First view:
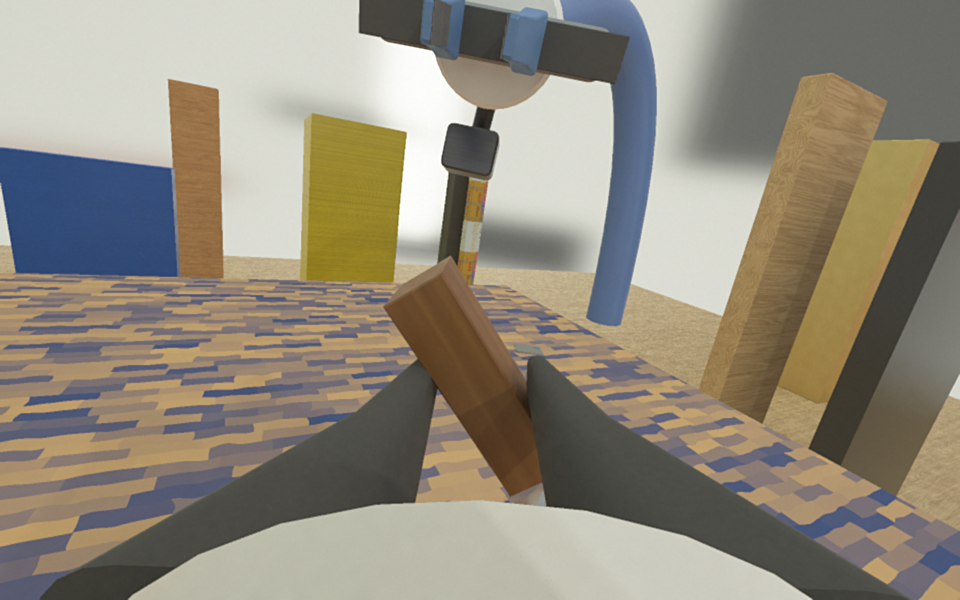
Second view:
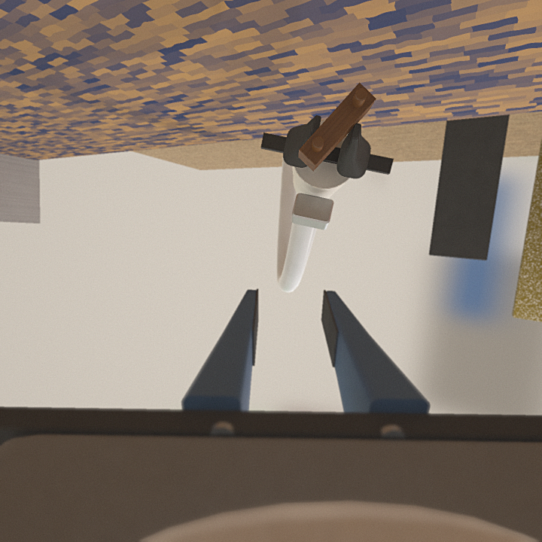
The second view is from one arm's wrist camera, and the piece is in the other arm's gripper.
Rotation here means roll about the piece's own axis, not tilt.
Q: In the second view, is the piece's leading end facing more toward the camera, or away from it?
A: Toward
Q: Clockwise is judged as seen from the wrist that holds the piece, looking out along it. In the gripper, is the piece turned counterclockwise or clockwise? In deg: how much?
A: 31 degrees counterclockwise
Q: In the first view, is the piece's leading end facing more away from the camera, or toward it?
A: Away
